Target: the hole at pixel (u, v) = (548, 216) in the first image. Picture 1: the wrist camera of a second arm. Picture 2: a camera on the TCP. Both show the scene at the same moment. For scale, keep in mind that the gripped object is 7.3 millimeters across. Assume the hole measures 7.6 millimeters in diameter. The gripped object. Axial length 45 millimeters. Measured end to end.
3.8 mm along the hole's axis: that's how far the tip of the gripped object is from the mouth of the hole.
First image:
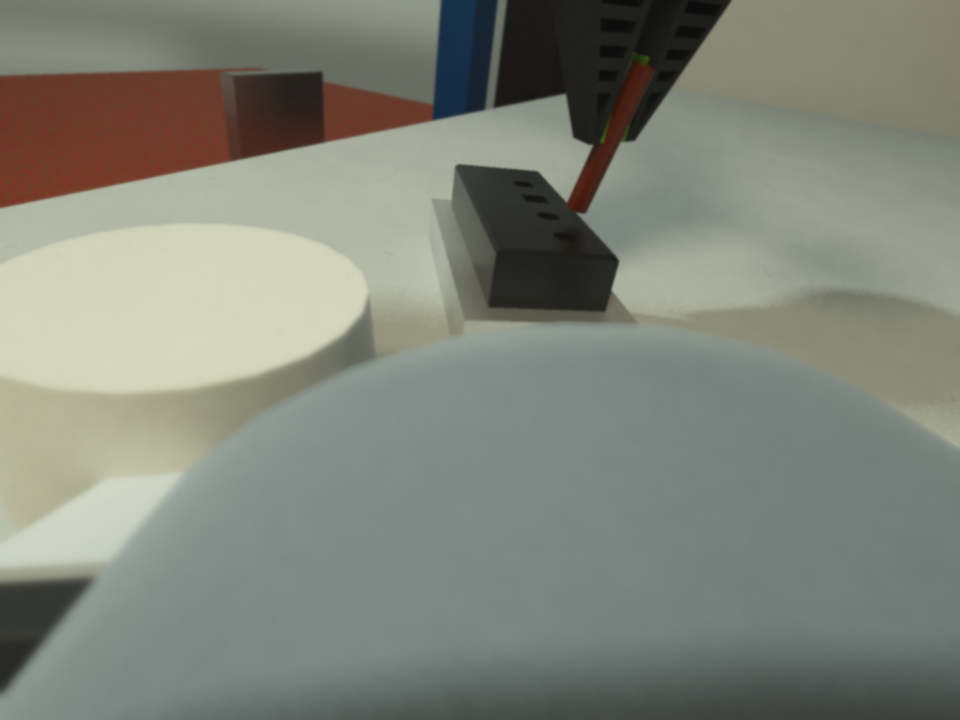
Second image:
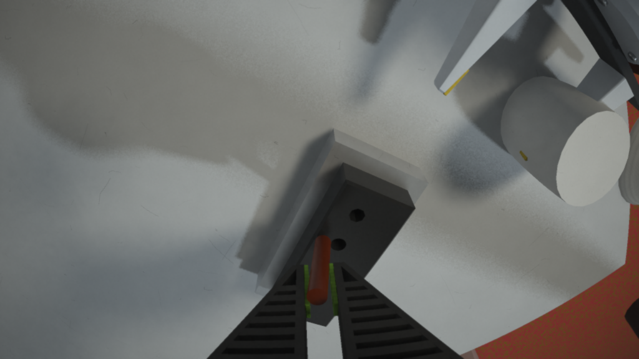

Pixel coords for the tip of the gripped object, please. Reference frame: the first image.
(576, 207)
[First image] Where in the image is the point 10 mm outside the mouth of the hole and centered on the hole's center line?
(554, 185)
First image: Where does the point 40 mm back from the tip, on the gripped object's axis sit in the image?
(635, 82)
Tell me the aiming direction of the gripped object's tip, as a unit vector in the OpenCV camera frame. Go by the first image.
[-0.30, 0.71, 0.63]
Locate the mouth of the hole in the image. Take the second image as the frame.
(338, 244)
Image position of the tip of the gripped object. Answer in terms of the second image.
(323, 242)
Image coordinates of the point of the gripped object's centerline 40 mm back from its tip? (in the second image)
(317, 290)
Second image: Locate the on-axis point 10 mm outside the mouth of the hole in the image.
(339, 258)
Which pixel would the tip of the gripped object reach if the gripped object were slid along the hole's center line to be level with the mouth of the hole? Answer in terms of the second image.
(322, 237)
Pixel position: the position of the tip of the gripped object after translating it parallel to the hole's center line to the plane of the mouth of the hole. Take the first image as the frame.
(574, 219)
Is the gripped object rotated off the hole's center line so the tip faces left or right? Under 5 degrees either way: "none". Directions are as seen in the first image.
left
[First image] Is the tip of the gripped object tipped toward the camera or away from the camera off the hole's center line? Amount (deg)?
away, 6.5 degrees
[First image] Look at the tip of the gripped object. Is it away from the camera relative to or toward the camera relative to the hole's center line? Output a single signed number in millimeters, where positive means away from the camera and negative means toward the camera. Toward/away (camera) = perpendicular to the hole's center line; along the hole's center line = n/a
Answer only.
2.0
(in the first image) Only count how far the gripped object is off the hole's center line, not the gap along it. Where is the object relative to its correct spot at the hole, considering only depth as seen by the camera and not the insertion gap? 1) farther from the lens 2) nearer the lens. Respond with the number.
1
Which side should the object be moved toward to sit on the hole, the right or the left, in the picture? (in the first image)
left
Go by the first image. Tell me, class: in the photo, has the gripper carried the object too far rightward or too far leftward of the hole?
It has carried it too far rightward.
